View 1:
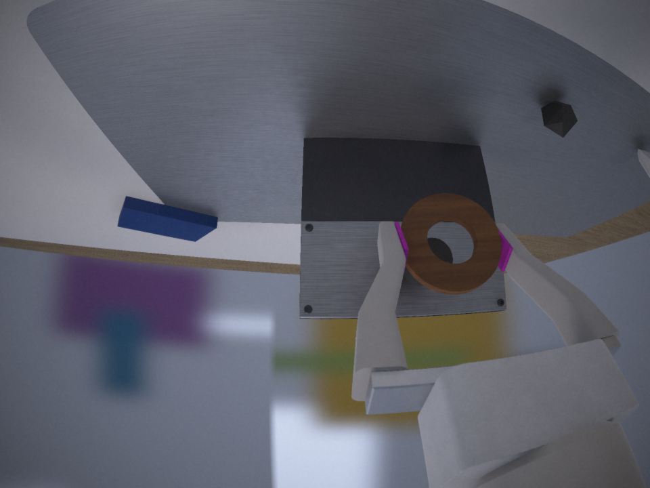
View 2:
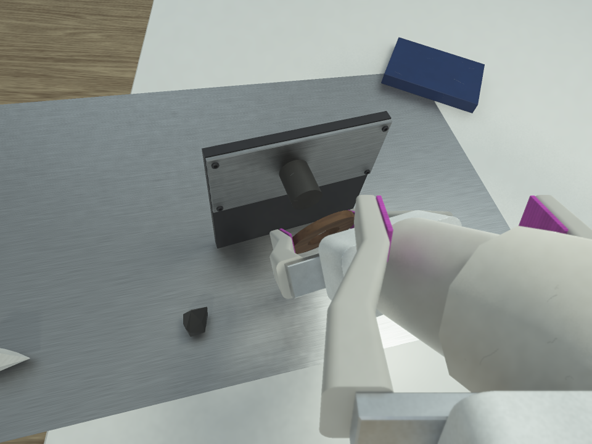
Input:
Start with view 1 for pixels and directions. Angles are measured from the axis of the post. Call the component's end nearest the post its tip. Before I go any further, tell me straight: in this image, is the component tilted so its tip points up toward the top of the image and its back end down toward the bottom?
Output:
No

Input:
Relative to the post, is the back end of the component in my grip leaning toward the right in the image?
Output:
No

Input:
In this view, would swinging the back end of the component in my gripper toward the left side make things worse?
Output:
Yes

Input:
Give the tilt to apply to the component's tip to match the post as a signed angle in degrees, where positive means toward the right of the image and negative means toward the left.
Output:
-7°

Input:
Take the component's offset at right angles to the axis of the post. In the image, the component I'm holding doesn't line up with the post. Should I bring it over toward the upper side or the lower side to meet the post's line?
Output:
lower

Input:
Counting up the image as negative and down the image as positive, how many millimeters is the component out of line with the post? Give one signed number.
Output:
-1 mm

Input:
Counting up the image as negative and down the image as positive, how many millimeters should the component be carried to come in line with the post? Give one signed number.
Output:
+1 mm
